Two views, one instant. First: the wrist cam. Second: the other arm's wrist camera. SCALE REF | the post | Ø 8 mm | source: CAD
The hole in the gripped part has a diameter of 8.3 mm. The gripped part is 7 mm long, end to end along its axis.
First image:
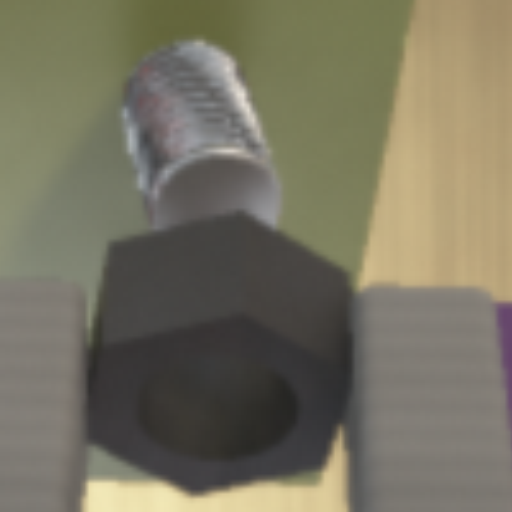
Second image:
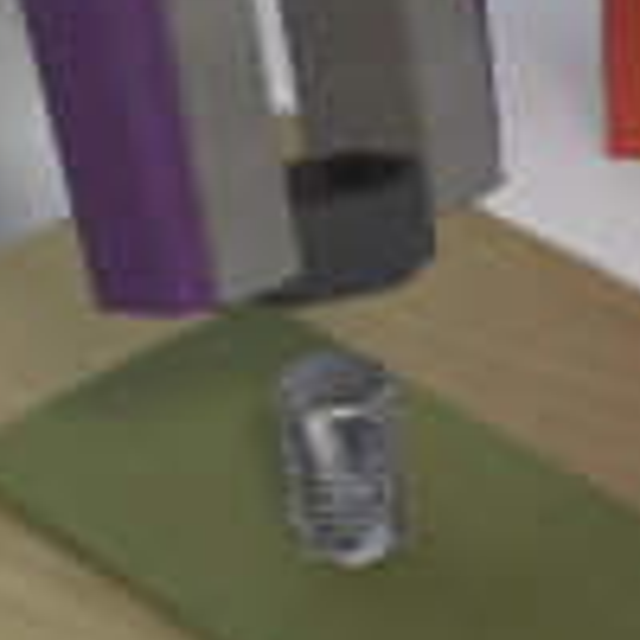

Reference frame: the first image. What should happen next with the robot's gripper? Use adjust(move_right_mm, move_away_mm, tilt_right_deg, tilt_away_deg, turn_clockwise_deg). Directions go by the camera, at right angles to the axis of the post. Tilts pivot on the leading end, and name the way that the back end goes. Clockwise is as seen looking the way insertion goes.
adjust(1.2, -0.3, 13, -13, 0)
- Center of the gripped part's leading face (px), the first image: (218, 299)
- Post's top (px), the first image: (216, 209)
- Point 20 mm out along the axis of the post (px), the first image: (282, 445)
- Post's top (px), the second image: (336, 380)
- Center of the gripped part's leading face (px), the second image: (331, 277)
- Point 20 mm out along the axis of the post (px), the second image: (313, 122)
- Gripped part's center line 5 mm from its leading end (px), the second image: (319, 205)
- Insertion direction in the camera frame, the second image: [0.02, 0.80, 0.60]
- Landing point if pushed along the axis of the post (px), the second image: (339, 370)
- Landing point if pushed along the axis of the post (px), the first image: (197, 220)
